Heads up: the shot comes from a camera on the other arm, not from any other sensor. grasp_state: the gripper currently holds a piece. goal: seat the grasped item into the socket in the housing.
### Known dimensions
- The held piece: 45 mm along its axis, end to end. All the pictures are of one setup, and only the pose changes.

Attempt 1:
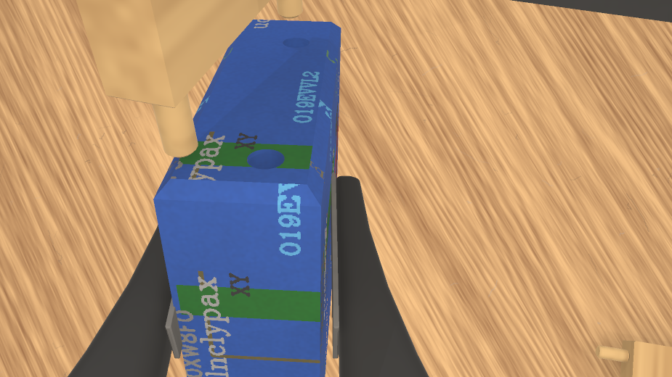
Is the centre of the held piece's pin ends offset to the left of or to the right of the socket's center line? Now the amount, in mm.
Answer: left, 6.2 mm

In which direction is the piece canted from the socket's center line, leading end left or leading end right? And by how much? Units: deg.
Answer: right, 3 degrees

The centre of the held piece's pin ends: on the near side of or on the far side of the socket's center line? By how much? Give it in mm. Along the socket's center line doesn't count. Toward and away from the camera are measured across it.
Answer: far side, 1.0 mm

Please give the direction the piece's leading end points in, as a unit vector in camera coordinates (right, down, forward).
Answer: [0.03, 0.73, 0.68]

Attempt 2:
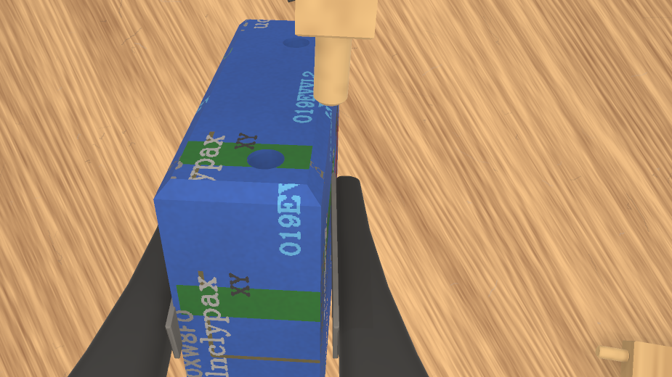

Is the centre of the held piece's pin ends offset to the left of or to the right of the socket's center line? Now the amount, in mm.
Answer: right, 8.0 mm

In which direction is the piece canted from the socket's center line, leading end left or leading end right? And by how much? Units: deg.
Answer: left, 2 degrees

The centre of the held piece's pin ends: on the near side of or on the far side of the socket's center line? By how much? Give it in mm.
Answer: far side, 5.1 mm

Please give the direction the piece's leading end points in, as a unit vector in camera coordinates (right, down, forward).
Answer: [-0.04, 0.79, 0.61]

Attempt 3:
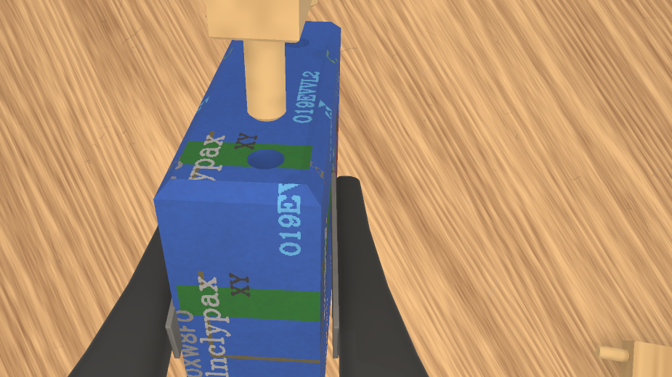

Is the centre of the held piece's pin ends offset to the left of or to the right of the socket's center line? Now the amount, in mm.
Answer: right, 1.1 mm

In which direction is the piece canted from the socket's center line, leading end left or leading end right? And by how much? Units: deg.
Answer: 0 degrees

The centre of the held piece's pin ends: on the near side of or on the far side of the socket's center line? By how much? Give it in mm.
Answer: near side, 4.7 mm

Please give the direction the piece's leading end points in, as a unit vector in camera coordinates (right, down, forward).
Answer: [-0.02, 0.82, 0.57]

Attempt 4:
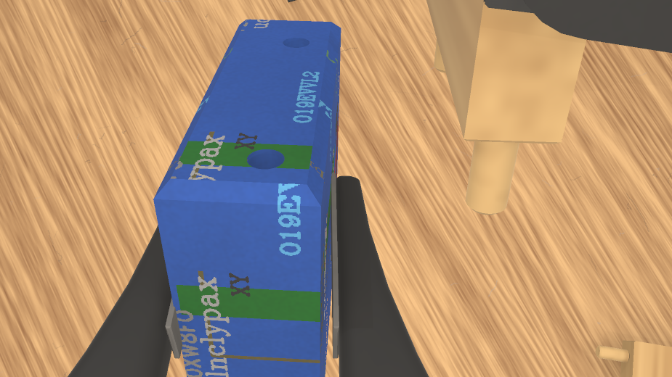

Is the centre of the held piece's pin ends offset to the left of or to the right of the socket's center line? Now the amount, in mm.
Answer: right, 27.5 mm

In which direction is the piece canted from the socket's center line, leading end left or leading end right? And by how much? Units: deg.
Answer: 0 degrees

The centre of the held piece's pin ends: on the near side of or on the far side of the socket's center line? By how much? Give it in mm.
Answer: near side, 11.6 mm

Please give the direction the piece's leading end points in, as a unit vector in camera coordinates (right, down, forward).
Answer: [0.00, 0.83, 0.55]

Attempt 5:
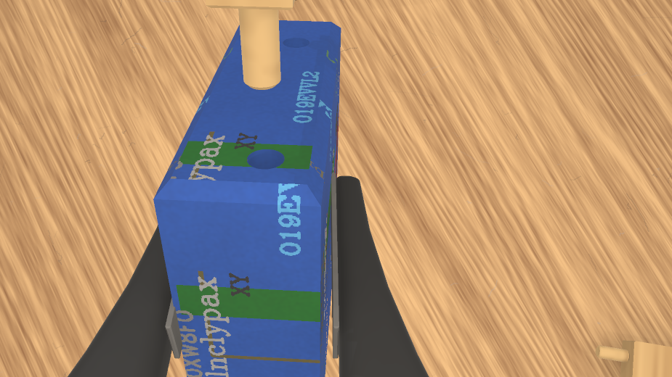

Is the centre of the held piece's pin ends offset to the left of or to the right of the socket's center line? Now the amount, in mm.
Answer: right, 0.1 mm

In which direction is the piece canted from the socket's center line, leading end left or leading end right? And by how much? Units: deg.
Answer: 0 degrees

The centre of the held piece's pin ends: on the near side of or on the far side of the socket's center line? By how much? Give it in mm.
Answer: far side, 0.1 mm

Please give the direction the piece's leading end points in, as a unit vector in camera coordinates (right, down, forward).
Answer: [-0.01, 0.81, 0.58]

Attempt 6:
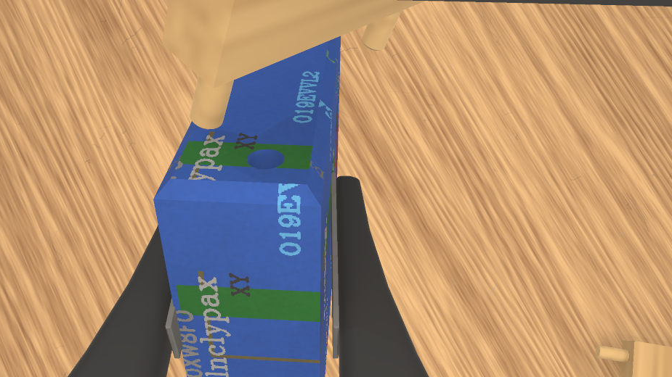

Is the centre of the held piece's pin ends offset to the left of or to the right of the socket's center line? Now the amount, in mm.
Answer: right, 2.8 mm

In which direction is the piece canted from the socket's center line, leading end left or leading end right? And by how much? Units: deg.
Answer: left, 17 degrees

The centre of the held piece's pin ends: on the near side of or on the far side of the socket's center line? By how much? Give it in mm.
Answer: far side, 1.5 mm

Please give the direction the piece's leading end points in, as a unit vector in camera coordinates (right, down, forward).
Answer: [-0.31, 0.65, 0.69]

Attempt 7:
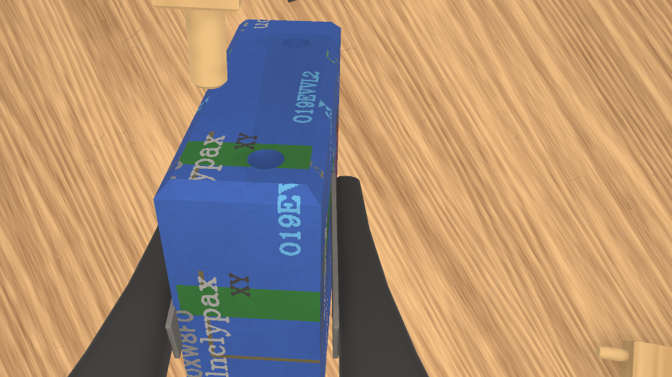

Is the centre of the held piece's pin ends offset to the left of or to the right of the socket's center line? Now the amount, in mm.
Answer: left, 8.2 mm

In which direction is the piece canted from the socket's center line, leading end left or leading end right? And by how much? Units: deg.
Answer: left, 3 degrees

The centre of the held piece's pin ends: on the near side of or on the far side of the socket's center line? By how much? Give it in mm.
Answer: far side, 2.0 mm

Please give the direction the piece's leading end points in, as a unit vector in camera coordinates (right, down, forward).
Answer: [-0.05, 0.81, 0.58]

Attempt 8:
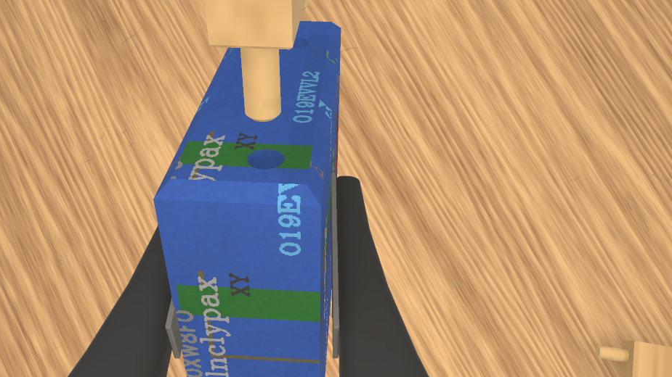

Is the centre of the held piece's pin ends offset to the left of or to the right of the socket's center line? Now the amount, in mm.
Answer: 0.0 mm

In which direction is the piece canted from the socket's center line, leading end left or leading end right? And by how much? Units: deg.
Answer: 0 degrees

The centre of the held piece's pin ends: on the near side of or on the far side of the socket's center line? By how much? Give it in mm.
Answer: 0.0 mm

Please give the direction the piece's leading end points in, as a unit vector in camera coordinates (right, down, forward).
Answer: [-0.01, 0.81, 0.58]
